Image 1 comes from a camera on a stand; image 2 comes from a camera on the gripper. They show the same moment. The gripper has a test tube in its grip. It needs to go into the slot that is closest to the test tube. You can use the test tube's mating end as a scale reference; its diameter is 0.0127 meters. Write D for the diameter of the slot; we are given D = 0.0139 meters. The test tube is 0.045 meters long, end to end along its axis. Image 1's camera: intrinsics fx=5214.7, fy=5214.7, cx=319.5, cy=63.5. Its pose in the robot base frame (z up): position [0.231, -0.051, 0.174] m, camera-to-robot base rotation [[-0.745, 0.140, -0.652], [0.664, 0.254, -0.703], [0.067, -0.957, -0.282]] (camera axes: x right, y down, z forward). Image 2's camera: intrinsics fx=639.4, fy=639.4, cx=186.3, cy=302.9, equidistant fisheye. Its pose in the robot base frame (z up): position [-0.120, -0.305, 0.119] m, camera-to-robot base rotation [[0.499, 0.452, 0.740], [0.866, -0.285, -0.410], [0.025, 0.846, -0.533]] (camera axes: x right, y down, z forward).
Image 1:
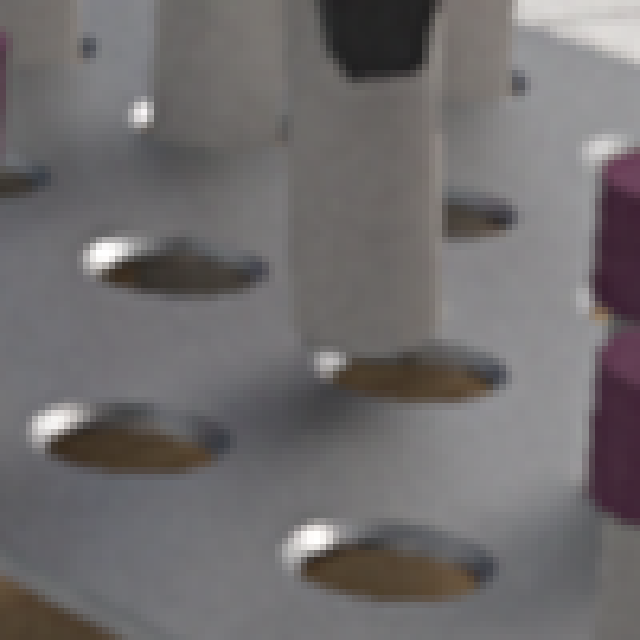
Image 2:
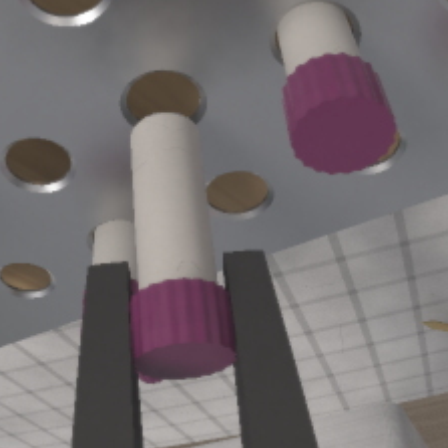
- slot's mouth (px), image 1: [412, 369]
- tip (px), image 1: [367, 330]
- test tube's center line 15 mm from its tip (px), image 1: [363, 163]
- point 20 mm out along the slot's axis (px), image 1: [429, 140]
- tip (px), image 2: [164, 132]
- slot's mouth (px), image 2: [163, 104]
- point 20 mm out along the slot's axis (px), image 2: [163, 182]
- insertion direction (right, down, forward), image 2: [-0.03, -0.85, 0.53]
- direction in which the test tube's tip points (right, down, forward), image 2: [-0.09, -0.90, 0.44]
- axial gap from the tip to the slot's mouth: 3.5 mm
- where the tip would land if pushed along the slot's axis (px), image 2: [164, 120]
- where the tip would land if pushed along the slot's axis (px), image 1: [364, 370]
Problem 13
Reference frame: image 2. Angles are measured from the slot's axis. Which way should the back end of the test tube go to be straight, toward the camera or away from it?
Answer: Toward the camera, by 6.1°.
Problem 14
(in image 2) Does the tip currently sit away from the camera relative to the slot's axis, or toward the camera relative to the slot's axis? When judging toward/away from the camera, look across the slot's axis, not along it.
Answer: away
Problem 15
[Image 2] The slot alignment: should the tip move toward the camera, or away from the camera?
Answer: toward
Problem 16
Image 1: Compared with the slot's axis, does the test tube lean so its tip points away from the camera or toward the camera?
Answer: away
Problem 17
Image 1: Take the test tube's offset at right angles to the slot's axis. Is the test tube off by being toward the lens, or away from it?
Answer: Toward the lens, 1.0 mm.
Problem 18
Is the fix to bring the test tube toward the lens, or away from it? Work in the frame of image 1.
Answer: Away from the lens, 1.0 mm.
